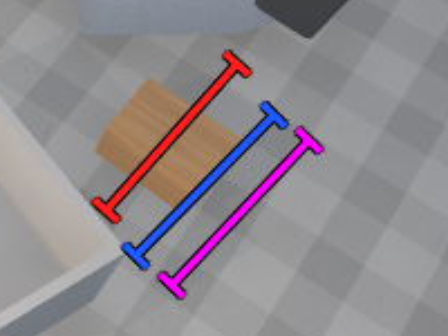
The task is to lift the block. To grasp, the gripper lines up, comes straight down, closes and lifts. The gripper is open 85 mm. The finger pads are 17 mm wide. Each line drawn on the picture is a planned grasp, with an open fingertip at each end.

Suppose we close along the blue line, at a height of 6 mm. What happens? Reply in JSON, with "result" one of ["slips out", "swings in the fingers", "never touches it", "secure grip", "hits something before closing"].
{"result": "secure grip"}
